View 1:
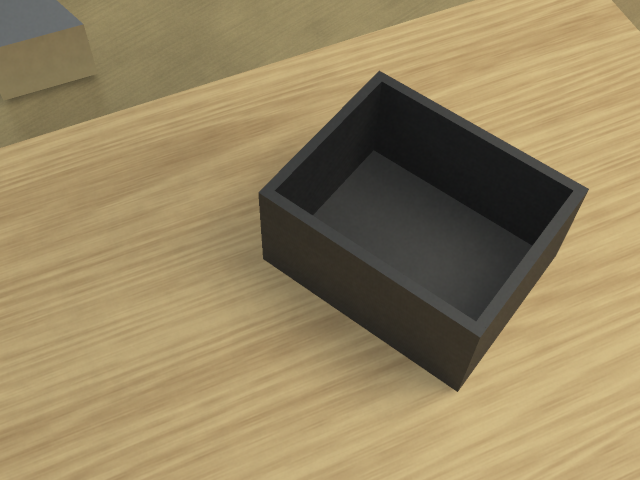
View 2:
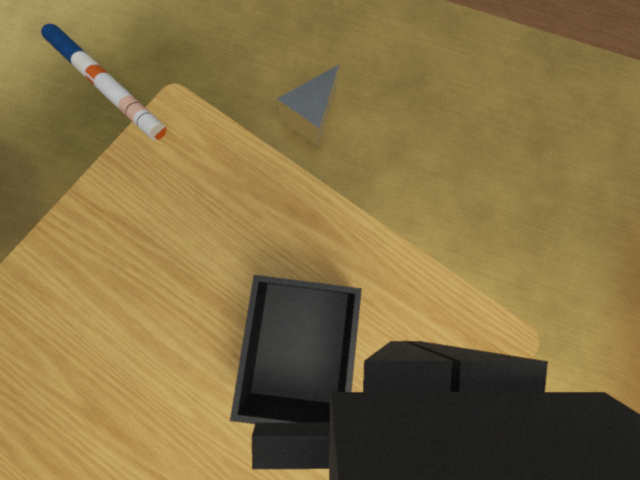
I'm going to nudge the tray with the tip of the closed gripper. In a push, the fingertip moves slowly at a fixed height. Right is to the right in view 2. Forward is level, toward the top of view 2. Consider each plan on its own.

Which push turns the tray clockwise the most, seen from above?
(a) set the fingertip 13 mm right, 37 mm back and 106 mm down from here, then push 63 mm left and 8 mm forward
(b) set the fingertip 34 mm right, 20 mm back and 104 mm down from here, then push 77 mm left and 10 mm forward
(a)

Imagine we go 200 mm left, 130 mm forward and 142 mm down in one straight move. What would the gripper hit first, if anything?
The table

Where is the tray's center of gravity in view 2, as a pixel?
(300, 344)

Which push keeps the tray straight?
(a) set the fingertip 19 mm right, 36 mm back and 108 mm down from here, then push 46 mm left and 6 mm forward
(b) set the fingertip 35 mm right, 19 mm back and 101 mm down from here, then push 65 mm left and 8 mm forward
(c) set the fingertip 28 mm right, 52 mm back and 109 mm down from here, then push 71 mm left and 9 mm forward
(b)

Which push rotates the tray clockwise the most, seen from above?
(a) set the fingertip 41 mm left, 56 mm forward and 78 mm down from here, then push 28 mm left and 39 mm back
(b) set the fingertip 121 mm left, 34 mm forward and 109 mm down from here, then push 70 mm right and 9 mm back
(b)
